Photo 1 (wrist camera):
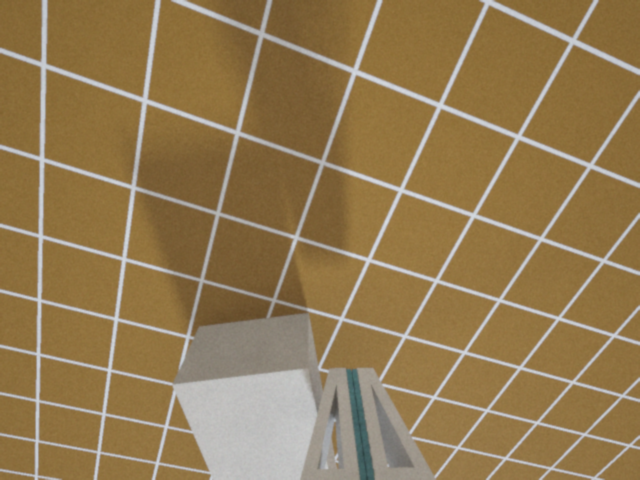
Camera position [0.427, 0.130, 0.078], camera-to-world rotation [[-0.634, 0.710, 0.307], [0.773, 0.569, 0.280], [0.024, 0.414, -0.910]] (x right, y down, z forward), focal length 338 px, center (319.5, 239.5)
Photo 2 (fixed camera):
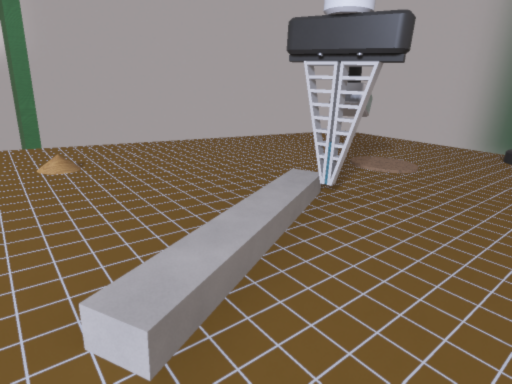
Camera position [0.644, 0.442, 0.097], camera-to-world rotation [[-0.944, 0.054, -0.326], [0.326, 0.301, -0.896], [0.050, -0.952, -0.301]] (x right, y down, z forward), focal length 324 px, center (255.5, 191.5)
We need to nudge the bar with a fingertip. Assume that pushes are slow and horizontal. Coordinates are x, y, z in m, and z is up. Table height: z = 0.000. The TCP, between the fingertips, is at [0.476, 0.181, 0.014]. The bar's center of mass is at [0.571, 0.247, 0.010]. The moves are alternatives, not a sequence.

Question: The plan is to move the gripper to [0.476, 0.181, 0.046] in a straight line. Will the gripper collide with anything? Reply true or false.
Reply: false

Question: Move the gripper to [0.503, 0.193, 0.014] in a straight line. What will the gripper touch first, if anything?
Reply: The bar

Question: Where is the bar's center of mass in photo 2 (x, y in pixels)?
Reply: [257, 221]

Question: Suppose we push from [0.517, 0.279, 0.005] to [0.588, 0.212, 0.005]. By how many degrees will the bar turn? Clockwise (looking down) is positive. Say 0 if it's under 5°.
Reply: -27

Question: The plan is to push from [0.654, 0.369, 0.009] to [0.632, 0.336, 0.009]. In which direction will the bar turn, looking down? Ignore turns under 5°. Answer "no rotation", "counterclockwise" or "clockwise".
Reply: no rotation

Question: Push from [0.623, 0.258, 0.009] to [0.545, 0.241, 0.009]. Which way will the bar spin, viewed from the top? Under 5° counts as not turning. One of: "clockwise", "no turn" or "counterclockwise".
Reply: no turn

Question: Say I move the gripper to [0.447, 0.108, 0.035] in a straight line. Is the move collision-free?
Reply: No

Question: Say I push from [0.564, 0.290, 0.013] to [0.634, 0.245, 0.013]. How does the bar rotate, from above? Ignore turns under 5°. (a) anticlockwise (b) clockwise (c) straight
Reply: b

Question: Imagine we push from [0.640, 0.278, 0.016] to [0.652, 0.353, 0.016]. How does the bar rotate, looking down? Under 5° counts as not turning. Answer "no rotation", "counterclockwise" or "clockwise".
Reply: counterclockwise

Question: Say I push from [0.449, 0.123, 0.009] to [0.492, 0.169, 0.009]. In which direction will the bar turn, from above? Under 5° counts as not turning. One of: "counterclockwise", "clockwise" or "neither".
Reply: neither
